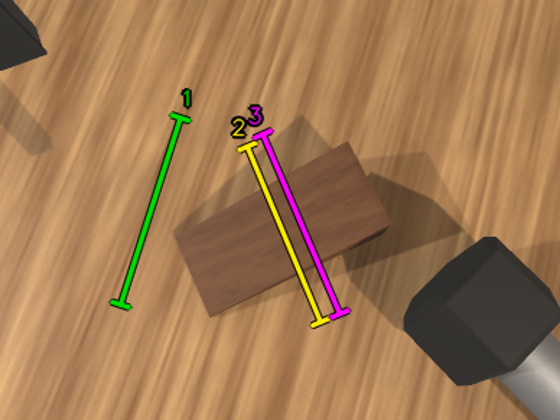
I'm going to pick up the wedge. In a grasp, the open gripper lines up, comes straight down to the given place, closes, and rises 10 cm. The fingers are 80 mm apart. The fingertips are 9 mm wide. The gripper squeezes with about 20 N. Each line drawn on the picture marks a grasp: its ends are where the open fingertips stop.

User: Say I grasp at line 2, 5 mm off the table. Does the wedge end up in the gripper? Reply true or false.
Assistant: true
